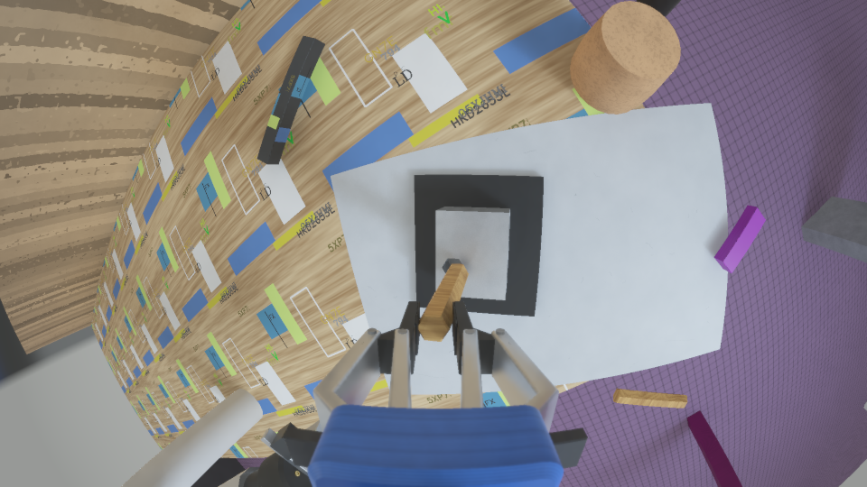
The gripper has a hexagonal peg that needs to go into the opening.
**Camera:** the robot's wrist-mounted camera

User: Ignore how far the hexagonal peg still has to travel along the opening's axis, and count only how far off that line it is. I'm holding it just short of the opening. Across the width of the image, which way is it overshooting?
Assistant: To the right.
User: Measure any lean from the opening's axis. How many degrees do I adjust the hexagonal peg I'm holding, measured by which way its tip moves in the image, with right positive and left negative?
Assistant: 3°
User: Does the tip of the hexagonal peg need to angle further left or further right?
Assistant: Further right
